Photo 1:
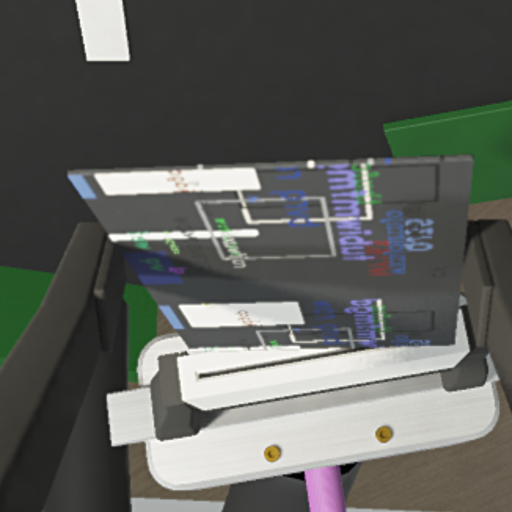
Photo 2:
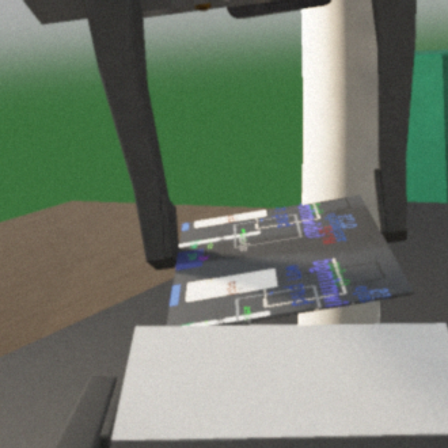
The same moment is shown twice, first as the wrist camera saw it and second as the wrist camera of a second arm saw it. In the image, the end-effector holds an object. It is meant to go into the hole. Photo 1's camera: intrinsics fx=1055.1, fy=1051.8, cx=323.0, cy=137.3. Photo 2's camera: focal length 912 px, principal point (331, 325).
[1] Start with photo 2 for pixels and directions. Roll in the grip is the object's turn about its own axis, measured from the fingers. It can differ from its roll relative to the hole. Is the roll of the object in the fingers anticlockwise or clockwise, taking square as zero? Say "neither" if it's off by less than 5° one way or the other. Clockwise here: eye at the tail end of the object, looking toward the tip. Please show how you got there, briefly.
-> Across its tip, its midline runs from (172, 334) to (407, 294)
Square in the fingers, that would run from (171, 332) to (407, 295)
So it's rolled about 1° clockwise
Final answer: neither
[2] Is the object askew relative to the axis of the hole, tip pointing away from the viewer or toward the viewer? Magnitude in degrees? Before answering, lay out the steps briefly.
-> Tip at (290, 314)
50 mm back along its center line: (278, 245)
If it were straight, that would be at (284, 214)
The difference has a component of 29.1 px away from the viewer
At about 3.44 px/mm, that's 29.1 / 3.44 = 8.5 mm
Its tail end leans asin(8.5 / 50) = 10° that way, so its tip points toward the viewer
Final answer: 10° toward
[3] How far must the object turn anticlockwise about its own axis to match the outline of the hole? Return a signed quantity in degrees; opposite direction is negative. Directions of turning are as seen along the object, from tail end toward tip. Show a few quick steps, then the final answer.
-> Across its tip, its midline runs from (172, 334) to (407, 294)
Matched to the hole, that would run from (169, 317) to (408, 311)
So it's rolled about 9° clockwise
Final answer: 9
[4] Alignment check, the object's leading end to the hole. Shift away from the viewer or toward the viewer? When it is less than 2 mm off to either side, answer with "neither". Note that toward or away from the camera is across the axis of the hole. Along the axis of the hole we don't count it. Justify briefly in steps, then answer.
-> Tip at (290, 314), hole at (292, 344)
Gap along the axis ≈ 12.0 mm
Pushed straight in, it lands at (292, 344)
Its miss has a component of 0.6 px away from the viewer
Scale that way ≈ 4.12 px/mm
Offset = 0.6 / 4.12 = 0.1 mm
Final answer: neither
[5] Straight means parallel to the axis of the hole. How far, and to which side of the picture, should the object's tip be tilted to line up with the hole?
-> 2° to the left
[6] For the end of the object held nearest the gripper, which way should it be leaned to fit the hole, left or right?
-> right
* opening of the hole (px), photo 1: (323, 354)
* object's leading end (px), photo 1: (321, 347)
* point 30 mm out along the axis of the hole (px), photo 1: (319, 336)
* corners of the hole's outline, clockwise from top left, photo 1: (202, 372), (442, 330), (443, 336), (203, 377)
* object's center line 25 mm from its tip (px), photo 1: (310, 308)
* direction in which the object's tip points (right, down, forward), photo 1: [0.08, 0.46, 0.89]
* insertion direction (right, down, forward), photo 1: [0.02, 0.31, 0.95]
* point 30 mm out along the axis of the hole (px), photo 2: (288, 273)
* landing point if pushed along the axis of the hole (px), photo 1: (323, 353)
